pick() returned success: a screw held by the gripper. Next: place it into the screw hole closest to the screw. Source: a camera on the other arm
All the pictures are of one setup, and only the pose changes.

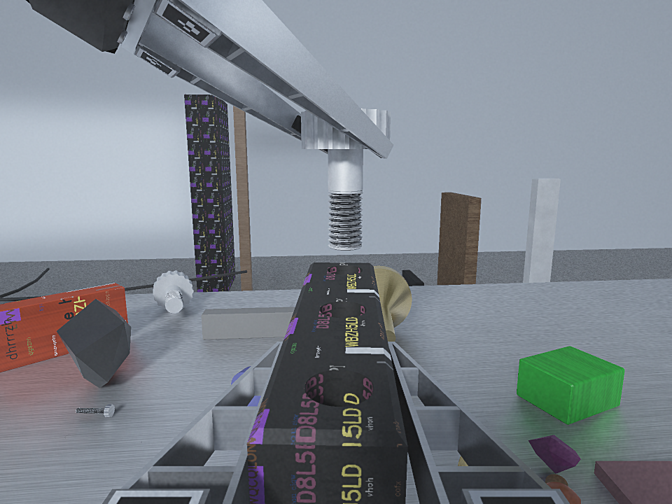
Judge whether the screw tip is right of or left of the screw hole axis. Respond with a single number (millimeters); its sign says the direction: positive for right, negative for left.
0.0
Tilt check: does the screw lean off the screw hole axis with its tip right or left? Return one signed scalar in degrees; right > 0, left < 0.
0
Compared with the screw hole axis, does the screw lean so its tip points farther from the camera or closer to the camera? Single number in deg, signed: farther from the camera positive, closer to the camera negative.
0
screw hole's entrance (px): (345, 269)
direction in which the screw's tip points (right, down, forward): [0.00, 0.97, 0.23]

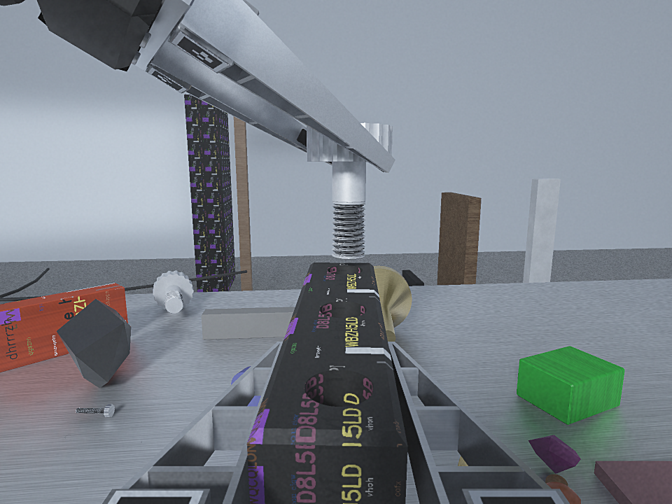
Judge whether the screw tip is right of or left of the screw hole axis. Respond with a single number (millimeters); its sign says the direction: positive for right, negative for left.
1.5
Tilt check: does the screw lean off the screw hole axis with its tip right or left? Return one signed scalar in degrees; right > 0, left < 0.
0
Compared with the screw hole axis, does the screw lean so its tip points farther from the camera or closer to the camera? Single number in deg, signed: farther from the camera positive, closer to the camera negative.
-2
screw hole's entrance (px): (345, 269)
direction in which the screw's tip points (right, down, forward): [0.00, 0.98, 0.20]

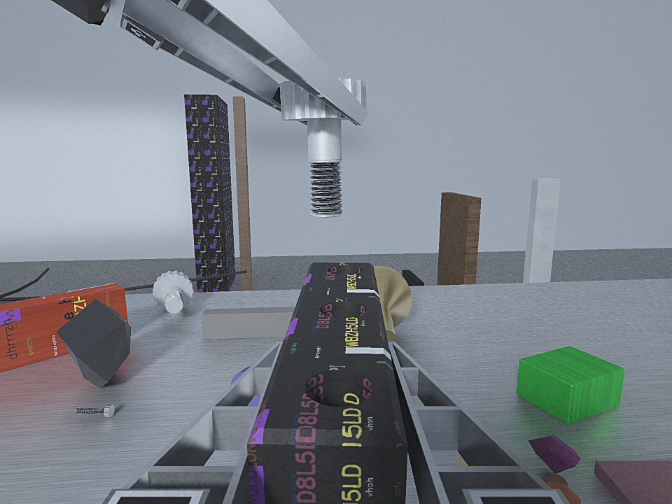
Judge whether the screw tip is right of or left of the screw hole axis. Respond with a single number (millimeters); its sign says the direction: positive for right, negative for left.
-8.8
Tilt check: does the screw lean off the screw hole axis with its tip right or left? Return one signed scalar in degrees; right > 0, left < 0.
1
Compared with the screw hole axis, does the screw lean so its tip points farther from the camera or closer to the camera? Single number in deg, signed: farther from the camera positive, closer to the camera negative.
2
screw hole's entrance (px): (345, 269)
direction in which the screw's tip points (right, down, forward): [0.02, 0.97, 0.26]

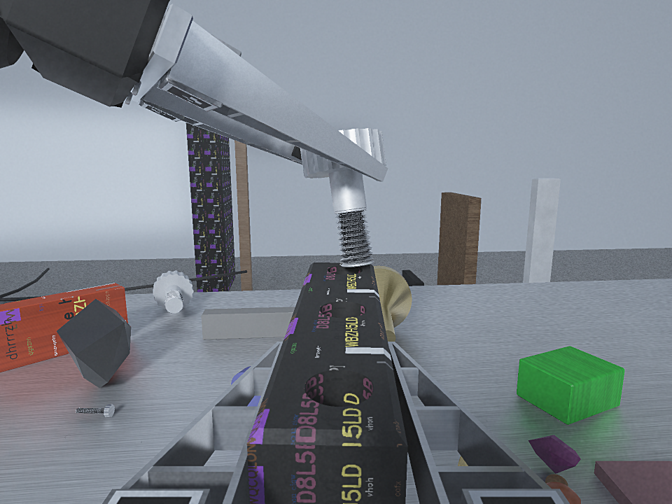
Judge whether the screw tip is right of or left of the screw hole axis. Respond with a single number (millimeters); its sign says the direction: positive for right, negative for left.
5.9
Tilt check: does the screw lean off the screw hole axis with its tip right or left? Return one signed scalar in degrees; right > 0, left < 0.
8
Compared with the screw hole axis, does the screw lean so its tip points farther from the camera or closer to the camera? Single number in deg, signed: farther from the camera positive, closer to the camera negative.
-8
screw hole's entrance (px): (345, 269)
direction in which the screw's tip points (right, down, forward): [0.14, 0.99, 0.08]

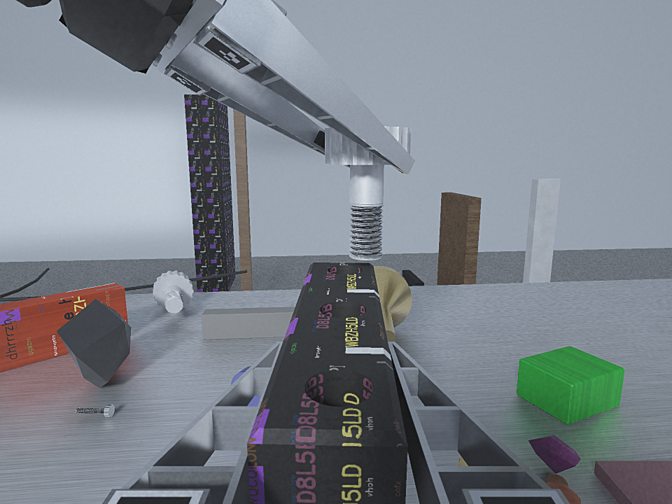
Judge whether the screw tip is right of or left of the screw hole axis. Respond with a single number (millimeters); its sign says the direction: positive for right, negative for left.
9.6
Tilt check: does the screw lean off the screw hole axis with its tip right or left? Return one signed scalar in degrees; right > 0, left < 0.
0
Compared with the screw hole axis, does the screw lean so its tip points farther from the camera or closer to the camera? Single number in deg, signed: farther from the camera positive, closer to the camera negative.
0
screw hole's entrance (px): (345, 269)
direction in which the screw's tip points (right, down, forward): [0.00, 0.97, 0.23]

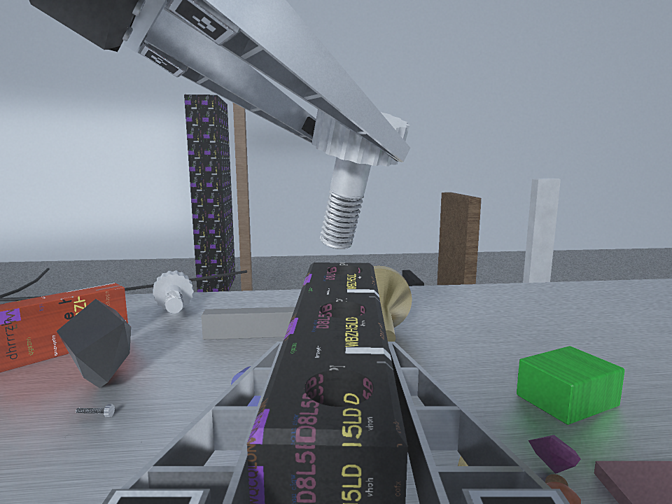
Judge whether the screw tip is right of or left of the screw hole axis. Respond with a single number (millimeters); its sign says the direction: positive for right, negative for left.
-4.3
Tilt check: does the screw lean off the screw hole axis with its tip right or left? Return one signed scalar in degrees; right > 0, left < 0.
-11
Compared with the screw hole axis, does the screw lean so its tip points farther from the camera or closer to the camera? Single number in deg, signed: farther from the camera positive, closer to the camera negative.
14
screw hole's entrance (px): (345, 269)
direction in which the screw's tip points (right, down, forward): [-0.20, 0.87, 0.45]
